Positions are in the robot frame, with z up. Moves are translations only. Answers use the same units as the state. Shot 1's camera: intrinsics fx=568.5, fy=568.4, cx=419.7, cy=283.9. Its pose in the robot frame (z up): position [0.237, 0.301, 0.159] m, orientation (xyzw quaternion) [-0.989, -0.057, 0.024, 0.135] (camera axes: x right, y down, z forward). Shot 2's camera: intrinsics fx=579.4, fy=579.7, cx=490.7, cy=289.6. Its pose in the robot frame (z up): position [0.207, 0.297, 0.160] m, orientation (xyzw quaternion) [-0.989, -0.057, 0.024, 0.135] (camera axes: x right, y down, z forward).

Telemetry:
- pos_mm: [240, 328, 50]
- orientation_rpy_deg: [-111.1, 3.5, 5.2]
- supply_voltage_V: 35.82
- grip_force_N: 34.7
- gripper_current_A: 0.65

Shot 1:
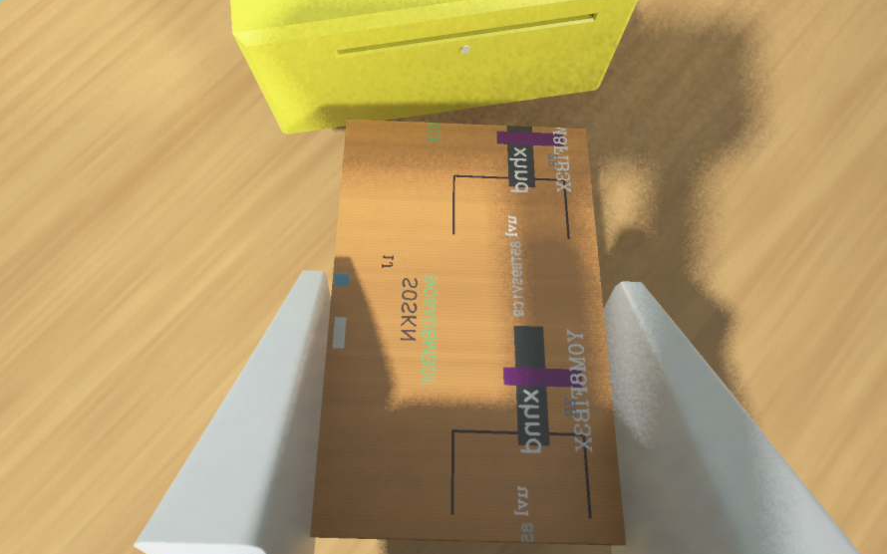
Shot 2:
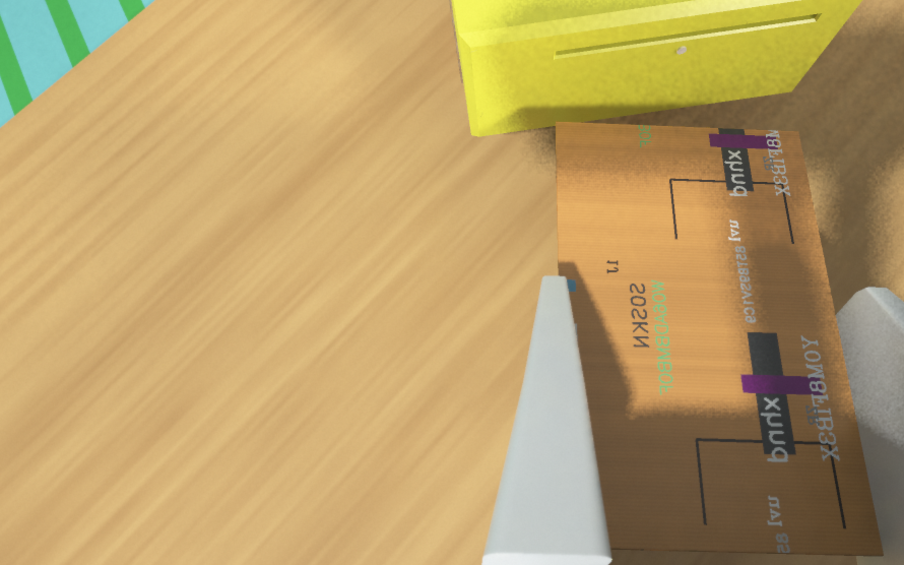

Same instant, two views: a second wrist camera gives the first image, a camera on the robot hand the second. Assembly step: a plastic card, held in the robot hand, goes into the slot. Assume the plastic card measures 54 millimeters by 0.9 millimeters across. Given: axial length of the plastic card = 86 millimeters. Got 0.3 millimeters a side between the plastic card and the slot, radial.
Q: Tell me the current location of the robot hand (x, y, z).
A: [240, 328, 50]
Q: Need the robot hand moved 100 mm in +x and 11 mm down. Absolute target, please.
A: [340, 328, 39]
